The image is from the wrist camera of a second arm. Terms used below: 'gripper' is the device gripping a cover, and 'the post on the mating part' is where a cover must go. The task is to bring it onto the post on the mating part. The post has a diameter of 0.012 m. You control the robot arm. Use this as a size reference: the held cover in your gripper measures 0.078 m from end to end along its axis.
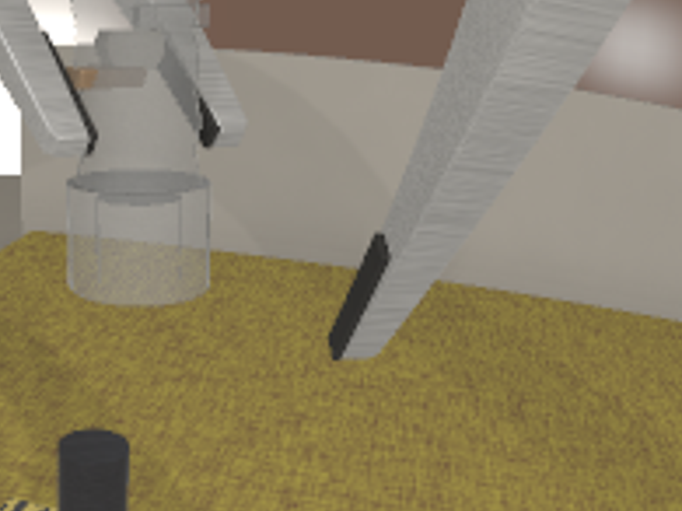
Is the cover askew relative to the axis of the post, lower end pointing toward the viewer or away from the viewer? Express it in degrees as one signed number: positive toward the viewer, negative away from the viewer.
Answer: 2
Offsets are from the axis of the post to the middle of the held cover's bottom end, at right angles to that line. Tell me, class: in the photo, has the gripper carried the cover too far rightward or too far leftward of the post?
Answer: It has carried it too far rightward.
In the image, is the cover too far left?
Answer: No
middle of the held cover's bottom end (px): (139, 284)
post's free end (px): (93, 446)
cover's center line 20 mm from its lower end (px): (138, 154)
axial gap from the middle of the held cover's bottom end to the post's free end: 28.0 mm
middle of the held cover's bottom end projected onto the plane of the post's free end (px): (133, 445)
